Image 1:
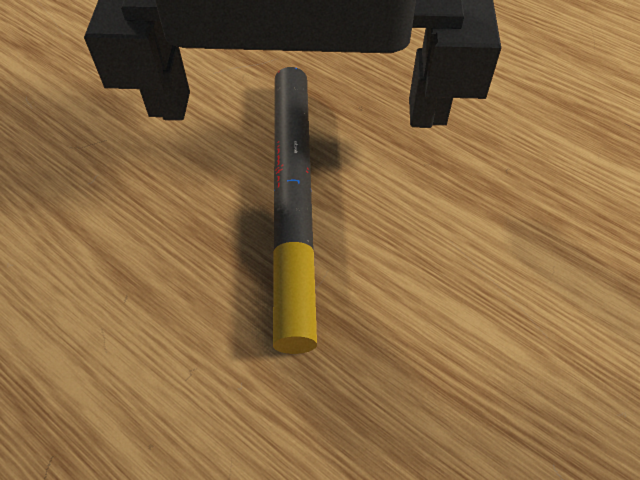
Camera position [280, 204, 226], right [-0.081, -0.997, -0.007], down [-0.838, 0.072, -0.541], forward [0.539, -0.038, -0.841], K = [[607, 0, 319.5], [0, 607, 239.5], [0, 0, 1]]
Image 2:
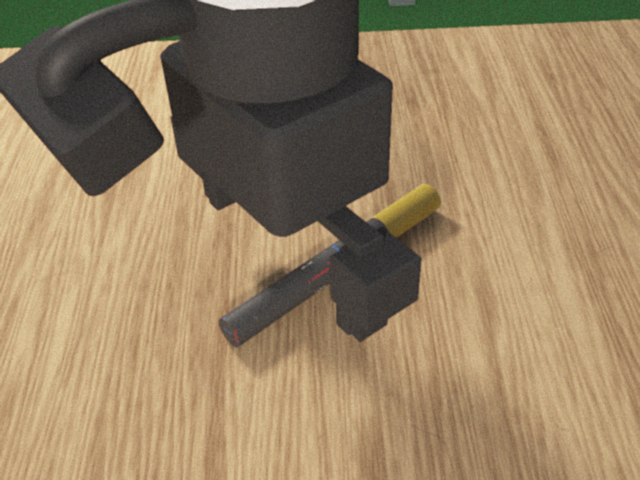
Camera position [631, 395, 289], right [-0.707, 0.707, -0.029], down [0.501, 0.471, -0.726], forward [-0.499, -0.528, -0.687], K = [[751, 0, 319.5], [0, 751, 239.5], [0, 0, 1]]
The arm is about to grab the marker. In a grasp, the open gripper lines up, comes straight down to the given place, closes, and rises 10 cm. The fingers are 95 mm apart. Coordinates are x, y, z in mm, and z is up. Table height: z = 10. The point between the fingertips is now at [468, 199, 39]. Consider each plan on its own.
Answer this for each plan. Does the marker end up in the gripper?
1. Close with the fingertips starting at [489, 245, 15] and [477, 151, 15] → Yes
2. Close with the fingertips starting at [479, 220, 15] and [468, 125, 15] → Yes
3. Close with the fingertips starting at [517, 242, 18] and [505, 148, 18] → Yes
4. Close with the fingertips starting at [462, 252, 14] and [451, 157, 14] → Yes
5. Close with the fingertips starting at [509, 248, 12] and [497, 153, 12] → Yes
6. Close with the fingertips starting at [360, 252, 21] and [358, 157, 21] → No
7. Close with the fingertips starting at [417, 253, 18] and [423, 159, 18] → Yes
